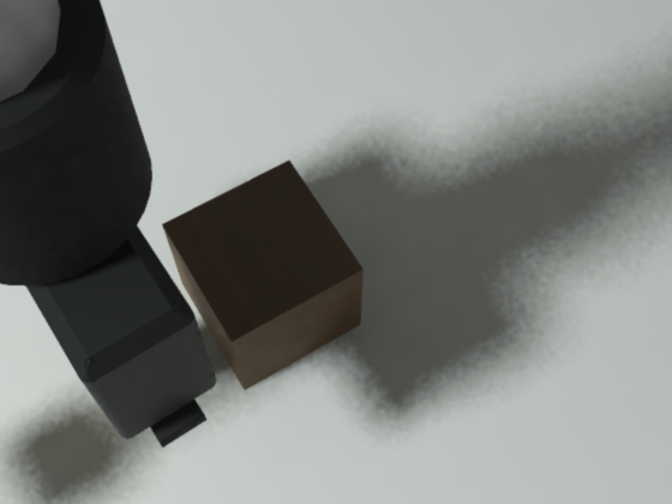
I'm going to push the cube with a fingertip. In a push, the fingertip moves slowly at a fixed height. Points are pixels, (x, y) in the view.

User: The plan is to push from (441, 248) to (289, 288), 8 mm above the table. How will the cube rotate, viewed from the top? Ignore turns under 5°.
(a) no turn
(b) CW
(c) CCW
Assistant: a
